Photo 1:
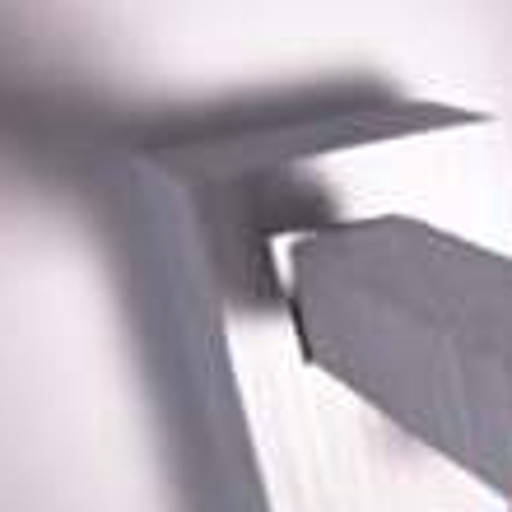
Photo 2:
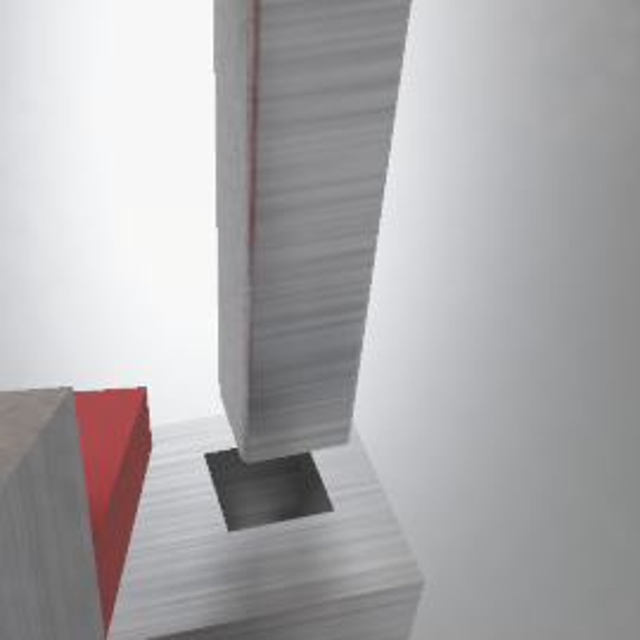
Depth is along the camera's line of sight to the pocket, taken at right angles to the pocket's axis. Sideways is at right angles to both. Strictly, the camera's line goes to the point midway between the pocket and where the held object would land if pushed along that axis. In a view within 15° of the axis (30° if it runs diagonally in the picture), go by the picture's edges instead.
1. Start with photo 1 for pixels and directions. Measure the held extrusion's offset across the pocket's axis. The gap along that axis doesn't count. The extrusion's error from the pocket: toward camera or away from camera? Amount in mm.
Toward camera, 3.0 mm.

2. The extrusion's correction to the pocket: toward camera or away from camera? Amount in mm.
Away from camera, 3.0 mm.
